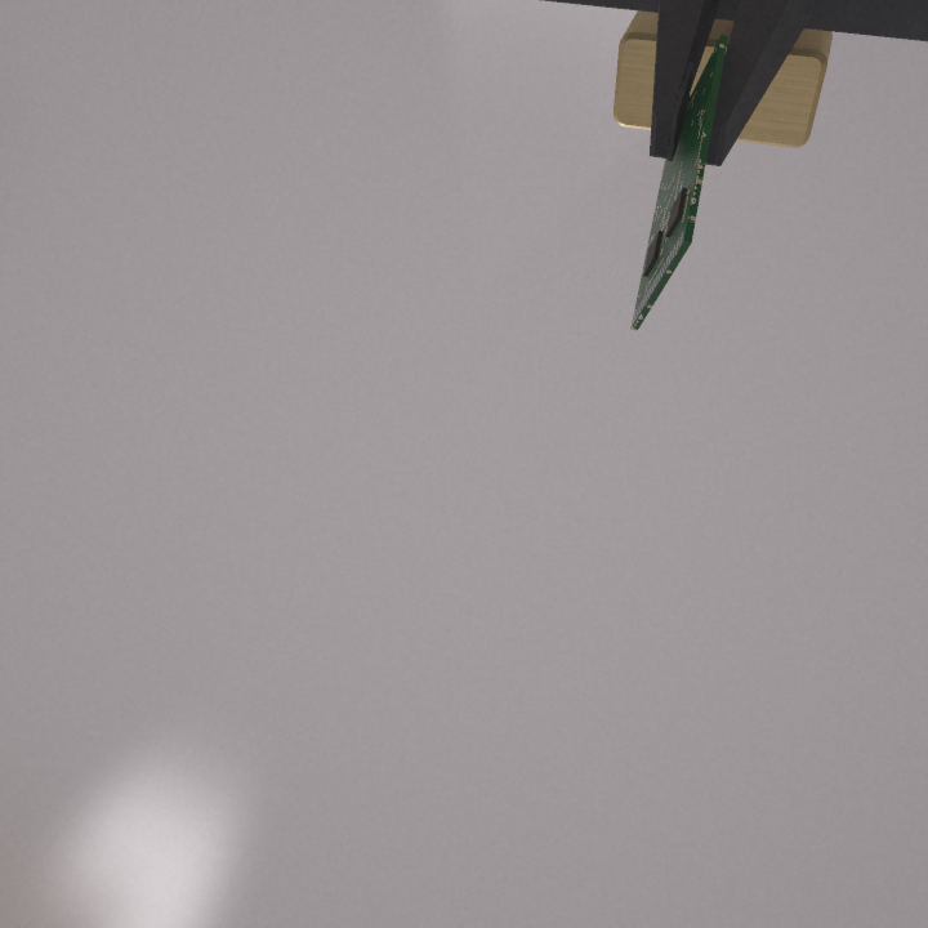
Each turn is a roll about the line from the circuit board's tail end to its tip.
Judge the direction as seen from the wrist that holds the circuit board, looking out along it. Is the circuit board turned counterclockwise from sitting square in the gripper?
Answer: Yes
